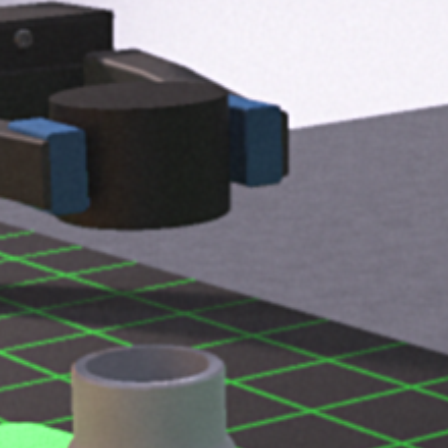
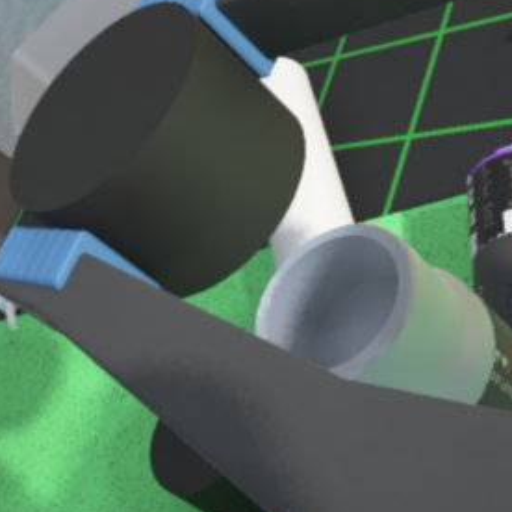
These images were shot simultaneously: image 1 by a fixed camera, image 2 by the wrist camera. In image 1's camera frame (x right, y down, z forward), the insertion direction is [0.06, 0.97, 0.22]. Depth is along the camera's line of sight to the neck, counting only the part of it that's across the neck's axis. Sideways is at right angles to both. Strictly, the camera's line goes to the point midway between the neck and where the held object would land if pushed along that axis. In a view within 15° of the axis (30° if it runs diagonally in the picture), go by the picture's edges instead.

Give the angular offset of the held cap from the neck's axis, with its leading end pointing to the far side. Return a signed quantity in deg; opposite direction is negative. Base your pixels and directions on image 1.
0
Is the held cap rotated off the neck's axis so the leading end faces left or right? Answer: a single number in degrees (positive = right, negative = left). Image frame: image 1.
0
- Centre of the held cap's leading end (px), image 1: (142,212)
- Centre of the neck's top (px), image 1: (147,364)
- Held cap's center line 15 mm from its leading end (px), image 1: (139,143)
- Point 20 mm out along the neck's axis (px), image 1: (144,276)
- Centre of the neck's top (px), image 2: (328,300)
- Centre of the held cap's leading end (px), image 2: (207,197)
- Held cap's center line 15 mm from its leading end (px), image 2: (145,144)
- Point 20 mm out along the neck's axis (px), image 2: (260,242)
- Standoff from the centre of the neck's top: 34 mm
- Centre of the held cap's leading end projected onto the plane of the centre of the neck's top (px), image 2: (329,301)
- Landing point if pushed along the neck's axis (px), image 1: (147,364)
